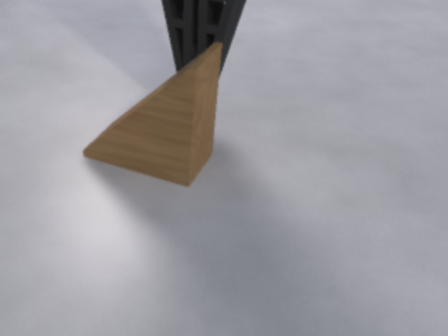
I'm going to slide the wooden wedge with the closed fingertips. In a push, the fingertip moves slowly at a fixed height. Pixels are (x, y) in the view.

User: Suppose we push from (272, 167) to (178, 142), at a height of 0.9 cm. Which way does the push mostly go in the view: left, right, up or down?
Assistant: left

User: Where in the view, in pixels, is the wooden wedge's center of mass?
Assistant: (164, 123)

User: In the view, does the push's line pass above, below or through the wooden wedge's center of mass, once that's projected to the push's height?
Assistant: Through it

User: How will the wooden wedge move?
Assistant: It slides along with almost no turn.
